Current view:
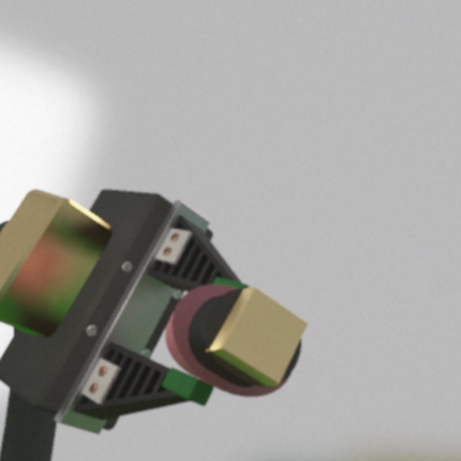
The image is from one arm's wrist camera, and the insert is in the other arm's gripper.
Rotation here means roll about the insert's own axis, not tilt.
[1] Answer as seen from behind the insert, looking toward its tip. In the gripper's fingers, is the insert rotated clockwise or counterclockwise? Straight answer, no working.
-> Counterclockwise
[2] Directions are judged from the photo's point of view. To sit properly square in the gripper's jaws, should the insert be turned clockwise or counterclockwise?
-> Counterclockwise
